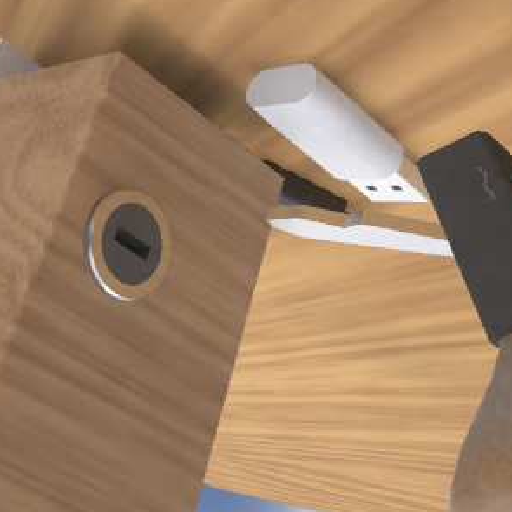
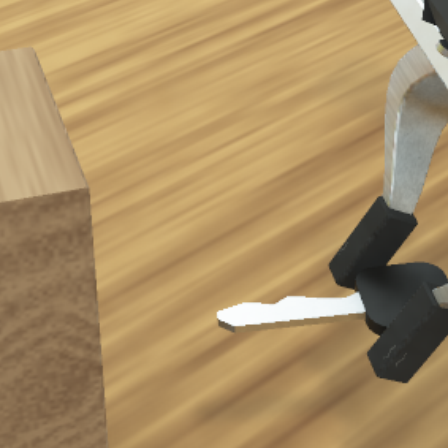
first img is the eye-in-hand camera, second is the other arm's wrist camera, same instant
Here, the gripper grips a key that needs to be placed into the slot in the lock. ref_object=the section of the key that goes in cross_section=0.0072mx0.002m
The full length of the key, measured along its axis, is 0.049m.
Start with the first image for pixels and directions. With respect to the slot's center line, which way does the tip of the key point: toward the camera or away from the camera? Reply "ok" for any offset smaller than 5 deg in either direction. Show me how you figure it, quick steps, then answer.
If it were straight, the key would be seen about 50° from end-on
It's seen about 57° from end-on
Its tail end leans 57 - 50 = 7° away from the camera, so its tip points toward the camera
Final answer: Toward
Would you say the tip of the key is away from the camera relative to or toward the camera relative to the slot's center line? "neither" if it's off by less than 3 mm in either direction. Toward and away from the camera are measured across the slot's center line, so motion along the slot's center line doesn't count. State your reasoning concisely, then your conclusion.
The first image: tip at x=271, y=217, slot at x=132, y=243
The second image: tip at x=217, y=319, slot at x=81, y=330
Let g be the gap along the axis, d the offset away from the first image's camera, and s the offset downward in the first image
s ≈ -4.5 mm
In the first image it looks 19.6 mm out along the axis: 0.66 g + 0.76 d + 0.02 s = 19.6
In the second image it looks 27.7 mm out along the axis: 0.99 g + 0.05 d + 0.11 s = 27.7
Solving: g = 28.4 mm, d = 1.2 mm
Final answer: neither
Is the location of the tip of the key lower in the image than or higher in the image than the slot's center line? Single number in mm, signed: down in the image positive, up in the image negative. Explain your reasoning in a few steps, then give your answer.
Tip at x=271, y=217, slot at x=132, y=243
Gap along the axis ≈ 28.3 mm
Pushed straight in, it lands at x=139, y=215
Its miss has a component of 27.9 px up in the image
Scale that way ≈ 6.17 px/mm
Offset = 27.9 / 6.17 = 4.5 mm
Final answer: -4.5
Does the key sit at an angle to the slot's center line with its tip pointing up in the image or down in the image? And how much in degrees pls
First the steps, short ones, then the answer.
Tip at x=271, y=217
20 mm back along its center line: x=413, y=233
If it were straight, that would be at x=400, y=218
The difference has a component of 14.2 px down in the image
At about 8.4 px/mm, that's 14.2 / 8.4 = 1.7 mm
Its tail end leans asin(1.7 / 20) = 5° that way, so its tip points up in the image
Final answer: Up, 5 deg
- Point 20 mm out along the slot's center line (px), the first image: x=222, y=248
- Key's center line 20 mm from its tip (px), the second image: x=314, y=308
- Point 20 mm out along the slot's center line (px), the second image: x=179, y=311
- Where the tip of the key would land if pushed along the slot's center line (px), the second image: x=81, y=346
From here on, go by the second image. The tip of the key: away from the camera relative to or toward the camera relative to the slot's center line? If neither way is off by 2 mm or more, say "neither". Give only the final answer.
Away
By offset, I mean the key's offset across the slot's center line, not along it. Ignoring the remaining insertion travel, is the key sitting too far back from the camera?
Yes.
